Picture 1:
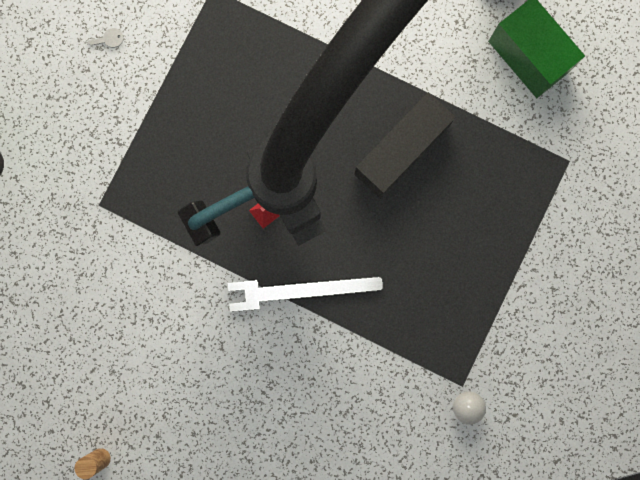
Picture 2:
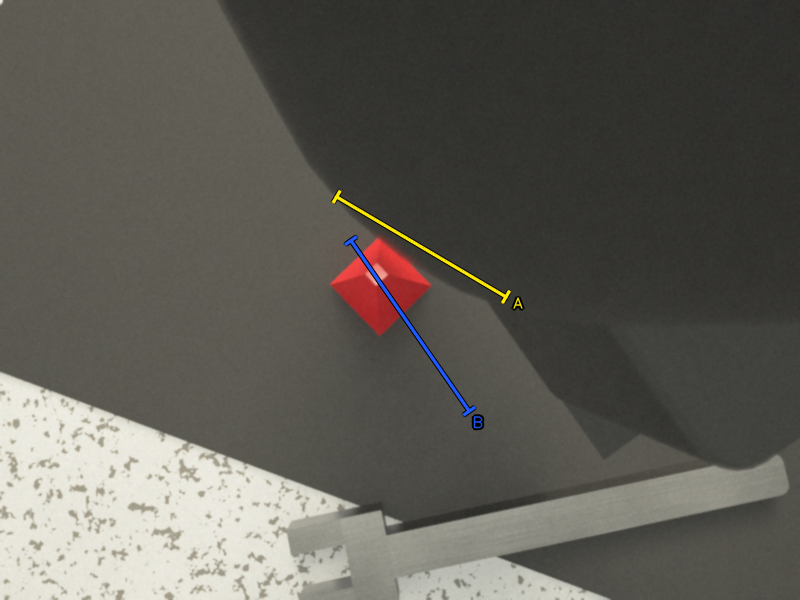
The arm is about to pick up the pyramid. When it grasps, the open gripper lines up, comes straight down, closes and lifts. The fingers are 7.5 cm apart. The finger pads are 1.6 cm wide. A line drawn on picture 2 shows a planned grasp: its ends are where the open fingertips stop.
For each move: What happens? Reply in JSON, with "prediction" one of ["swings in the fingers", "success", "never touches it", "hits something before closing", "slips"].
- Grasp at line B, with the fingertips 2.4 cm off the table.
{"prediction": "success"}
